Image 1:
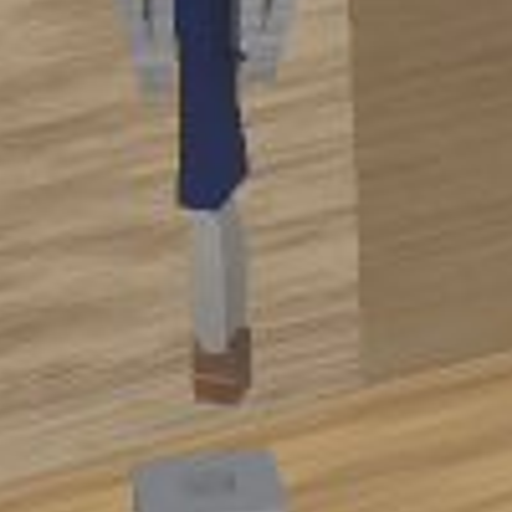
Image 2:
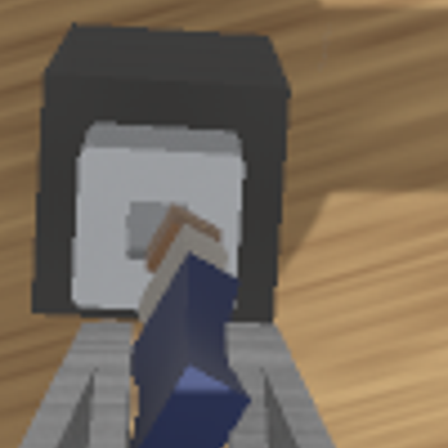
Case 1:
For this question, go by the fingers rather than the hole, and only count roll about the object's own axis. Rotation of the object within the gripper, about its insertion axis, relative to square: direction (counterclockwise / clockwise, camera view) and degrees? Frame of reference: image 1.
clockwise, 29°
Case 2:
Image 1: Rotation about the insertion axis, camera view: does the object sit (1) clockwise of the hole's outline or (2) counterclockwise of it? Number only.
1
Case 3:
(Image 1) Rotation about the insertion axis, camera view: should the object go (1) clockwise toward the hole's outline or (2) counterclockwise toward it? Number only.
2
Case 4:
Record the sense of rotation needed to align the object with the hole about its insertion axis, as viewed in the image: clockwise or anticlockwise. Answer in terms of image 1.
anticlockwise
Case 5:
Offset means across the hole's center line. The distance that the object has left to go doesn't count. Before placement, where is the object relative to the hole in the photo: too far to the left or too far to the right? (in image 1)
It's too far to the right.
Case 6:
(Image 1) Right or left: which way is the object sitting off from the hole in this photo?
right
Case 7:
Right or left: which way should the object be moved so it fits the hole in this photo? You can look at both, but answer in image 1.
left
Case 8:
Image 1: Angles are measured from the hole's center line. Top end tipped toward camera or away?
toward
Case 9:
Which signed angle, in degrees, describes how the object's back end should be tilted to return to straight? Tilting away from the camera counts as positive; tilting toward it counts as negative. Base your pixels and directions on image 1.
+3°
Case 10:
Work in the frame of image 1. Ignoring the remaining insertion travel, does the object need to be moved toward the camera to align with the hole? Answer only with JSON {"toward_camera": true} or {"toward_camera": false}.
{"toward_camera": true}
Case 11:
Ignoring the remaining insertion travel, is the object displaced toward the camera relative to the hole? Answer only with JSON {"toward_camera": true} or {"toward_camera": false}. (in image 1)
{"toward_camera": false}
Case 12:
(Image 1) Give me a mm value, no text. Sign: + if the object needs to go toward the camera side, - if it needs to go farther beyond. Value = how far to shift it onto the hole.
2
